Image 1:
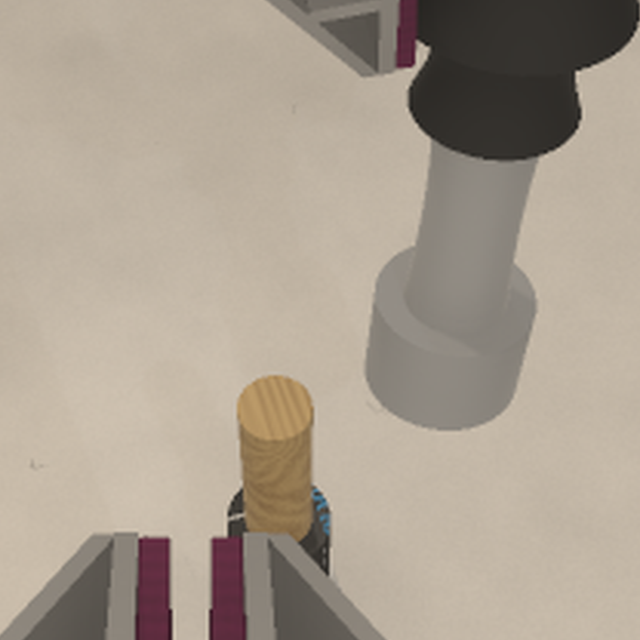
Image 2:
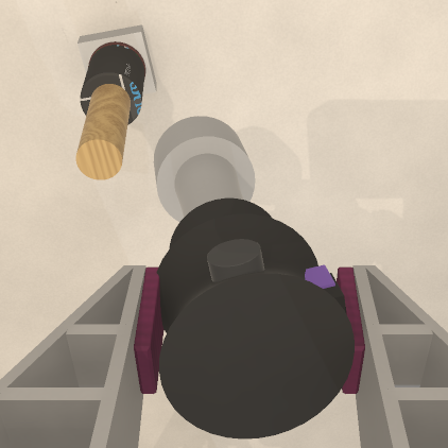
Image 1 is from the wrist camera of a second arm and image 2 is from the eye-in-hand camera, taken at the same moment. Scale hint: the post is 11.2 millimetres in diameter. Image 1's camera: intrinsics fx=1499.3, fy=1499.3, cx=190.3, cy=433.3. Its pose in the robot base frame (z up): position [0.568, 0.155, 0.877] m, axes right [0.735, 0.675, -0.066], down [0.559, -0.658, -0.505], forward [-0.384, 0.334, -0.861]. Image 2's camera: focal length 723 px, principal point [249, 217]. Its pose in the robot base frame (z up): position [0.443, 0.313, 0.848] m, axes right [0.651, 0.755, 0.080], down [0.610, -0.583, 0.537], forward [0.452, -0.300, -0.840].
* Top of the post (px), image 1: [274, 407]
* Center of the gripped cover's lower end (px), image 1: [440, 373]
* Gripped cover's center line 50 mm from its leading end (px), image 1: [494, 98]
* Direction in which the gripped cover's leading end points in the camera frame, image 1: [0.00, 0.63, 0.78]
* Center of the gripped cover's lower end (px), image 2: [199, 159]
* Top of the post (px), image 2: [99, 160]
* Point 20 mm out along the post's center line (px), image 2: [90, 202]
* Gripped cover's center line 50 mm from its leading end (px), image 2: [226, 252]
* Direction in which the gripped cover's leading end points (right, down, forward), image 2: [-0.16, -0.41, 0.90]
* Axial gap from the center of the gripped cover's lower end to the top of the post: 2.6 mm
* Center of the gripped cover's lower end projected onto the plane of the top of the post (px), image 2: [199, 154]
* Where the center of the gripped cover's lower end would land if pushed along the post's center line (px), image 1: [439, 382]

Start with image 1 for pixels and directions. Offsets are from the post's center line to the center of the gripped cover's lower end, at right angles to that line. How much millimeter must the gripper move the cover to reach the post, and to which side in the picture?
23.8 mm to the left

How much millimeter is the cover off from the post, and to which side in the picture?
23.8 mm to the right

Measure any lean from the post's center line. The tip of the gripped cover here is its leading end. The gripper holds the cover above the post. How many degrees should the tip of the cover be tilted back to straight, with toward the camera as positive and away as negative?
-9°

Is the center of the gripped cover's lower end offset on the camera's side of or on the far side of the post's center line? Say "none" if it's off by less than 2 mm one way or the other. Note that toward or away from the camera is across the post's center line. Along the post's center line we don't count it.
Far side

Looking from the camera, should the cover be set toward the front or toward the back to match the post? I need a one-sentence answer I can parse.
It should be set toward the front.

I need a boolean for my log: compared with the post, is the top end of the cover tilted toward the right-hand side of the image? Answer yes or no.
yes

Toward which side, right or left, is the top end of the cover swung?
right
